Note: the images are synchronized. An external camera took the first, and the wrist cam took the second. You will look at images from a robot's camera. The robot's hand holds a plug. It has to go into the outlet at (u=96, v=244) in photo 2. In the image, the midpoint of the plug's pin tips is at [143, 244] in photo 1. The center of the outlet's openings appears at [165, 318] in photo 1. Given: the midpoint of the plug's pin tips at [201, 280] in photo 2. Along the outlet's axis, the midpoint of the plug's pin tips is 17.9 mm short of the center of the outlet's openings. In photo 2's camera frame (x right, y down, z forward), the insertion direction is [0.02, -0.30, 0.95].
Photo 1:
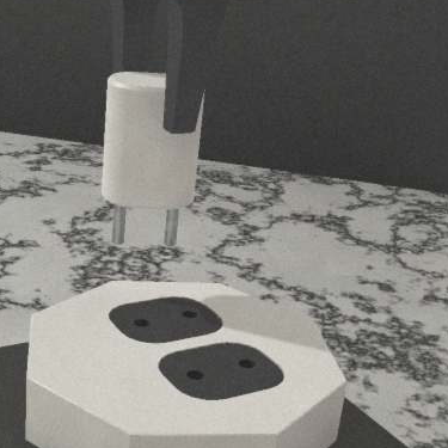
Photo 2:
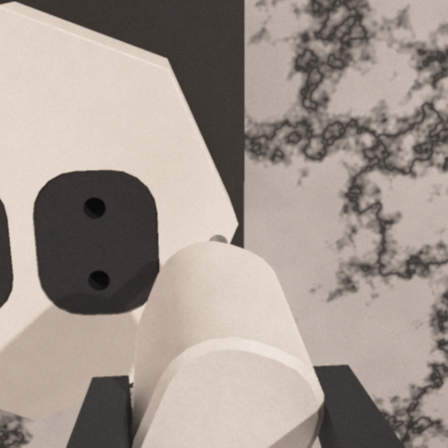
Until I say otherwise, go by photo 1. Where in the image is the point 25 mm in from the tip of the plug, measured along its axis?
[149, 178]
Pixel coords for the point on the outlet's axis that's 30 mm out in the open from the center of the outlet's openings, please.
[172, 238]
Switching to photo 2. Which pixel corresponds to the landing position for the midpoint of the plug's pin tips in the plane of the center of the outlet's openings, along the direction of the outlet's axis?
[197, 251]
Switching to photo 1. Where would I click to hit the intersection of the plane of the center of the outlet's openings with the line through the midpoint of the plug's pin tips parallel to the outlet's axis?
[140, 288]
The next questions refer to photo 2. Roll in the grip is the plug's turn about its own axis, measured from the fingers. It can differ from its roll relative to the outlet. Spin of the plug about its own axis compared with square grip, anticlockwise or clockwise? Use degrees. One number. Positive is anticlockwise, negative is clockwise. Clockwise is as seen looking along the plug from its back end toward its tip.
-25
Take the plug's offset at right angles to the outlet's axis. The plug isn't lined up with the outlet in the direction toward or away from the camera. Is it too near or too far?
Too far
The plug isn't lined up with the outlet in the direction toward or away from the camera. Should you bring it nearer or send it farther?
Nearer
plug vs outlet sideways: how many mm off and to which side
24.8 mm, right
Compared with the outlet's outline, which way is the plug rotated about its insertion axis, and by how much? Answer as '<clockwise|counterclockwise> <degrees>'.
clockwise 22
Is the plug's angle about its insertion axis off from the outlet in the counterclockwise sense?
No.
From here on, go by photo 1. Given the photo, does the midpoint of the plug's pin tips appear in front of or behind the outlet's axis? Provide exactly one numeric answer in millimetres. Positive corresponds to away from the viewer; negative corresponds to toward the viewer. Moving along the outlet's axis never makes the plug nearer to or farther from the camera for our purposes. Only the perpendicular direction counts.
22.8
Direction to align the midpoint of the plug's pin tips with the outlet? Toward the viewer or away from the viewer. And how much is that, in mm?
Toward, 22.8 mm
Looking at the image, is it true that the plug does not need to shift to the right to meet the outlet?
No
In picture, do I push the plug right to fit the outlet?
Yes
